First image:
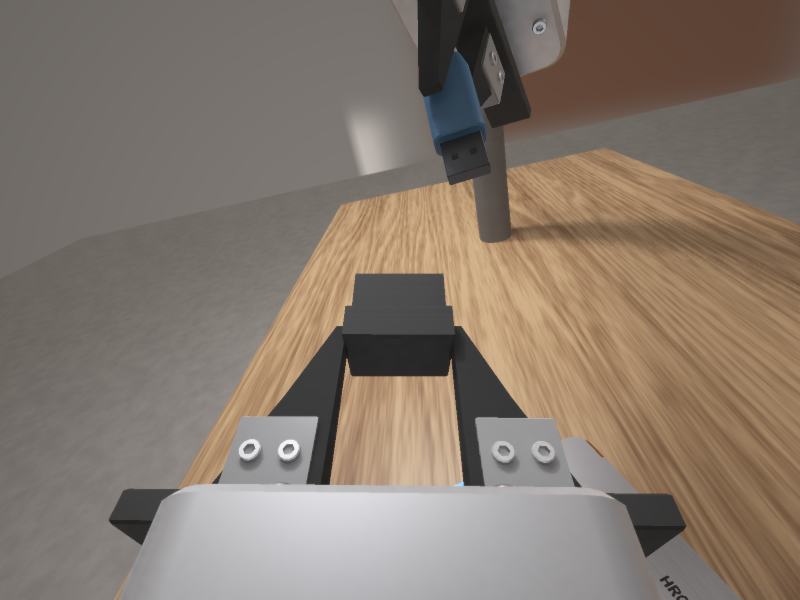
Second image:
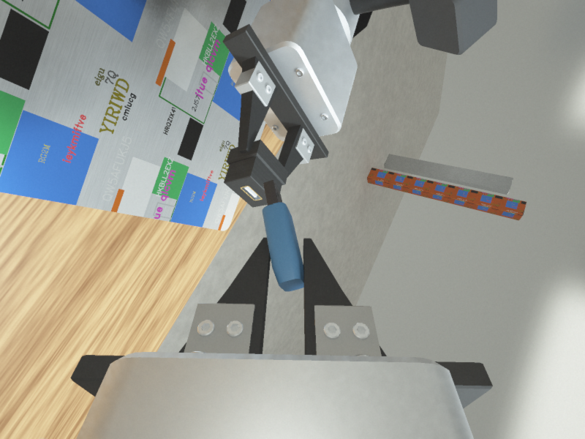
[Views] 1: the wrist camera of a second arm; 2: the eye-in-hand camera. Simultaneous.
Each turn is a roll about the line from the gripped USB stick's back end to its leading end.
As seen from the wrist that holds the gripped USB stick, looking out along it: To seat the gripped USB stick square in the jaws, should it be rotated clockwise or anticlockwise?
Clockwise
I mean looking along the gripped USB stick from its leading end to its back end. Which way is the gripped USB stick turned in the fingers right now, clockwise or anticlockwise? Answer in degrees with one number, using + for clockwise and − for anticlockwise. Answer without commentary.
13
